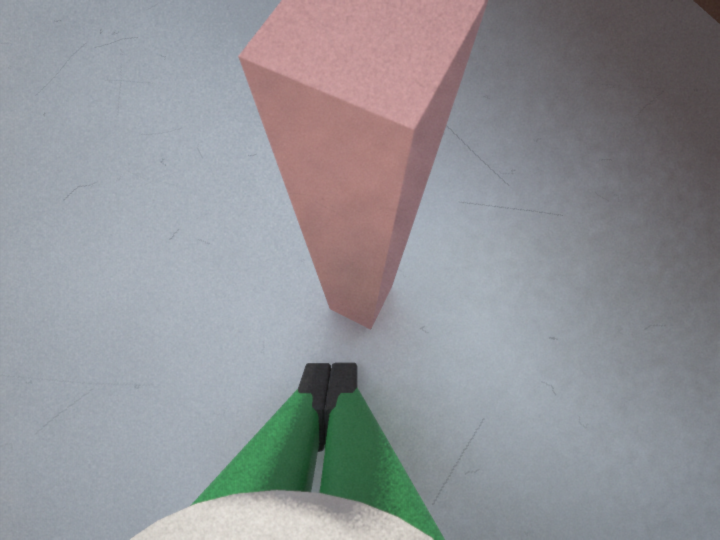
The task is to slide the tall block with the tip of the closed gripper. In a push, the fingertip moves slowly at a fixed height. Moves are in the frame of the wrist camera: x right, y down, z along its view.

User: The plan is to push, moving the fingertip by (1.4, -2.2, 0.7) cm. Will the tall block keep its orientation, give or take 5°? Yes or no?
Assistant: No

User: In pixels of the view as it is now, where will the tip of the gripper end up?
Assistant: (369, 318)

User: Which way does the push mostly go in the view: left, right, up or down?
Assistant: up

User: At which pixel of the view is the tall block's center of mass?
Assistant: (363, 243)
